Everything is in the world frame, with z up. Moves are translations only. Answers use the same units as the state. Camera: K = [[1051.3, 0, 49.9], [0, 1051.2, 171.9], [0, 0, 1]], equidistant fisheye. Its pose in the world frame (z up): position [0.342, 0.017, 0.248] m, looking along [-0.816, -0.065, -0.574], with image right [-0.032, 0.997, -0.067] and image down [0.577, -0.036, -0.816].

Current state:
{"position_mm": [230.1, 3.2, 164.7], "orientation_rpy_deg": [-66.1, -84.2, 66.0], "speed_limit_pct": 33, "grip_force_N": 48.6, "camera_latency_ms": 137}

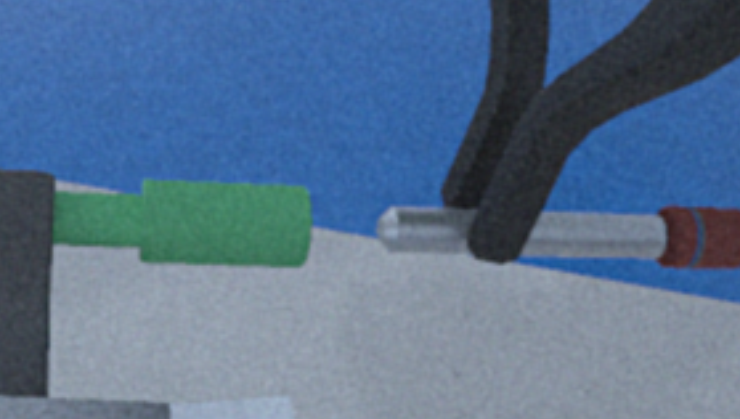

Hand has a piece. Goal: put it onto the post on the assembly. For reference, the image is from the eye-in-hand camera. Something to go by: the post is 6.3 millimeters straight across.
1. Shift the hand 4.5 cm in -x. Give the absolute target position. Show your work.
Now at [230.1, 3.2, 164.7]
Move by [-45.0, 0.0, 0.0]
x: 230.1 - 45.0 = 185.1
y: 3.2 + 0.0 = 3.2
z: 164.7 + 0.0 = 164.7
Answer: [185.1, 3.2, 164.7]
